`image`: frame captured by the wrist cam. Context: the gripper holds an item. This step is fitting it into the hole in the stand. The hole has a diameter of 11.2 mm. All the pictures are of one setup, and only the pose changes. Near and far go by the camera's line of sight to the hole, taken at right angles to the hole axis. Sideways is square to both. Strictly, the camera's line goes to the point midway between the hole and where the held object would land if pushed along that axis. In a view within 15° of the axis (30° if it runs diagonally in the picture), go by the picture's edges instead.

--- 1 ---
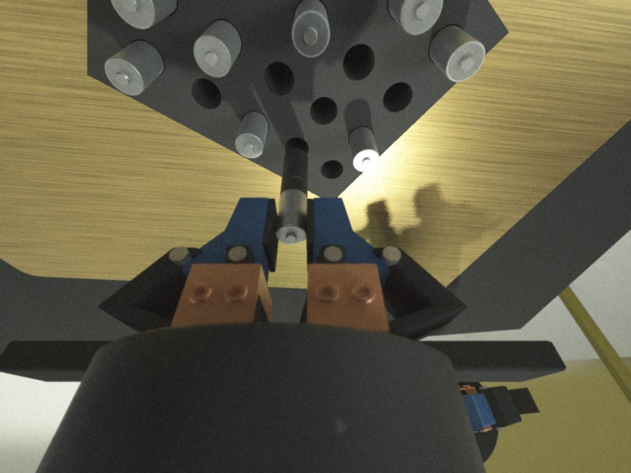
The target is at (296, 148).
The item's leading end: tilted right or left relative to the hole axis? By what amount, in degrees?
0°

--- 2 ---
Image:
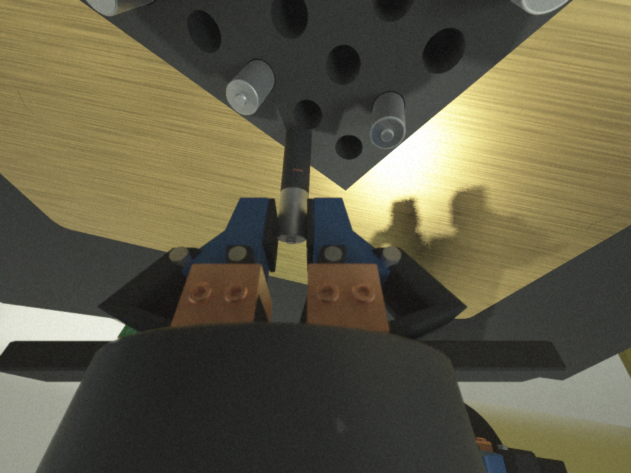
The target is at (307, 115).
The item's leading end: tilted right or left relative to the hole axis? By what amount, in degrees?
16° left
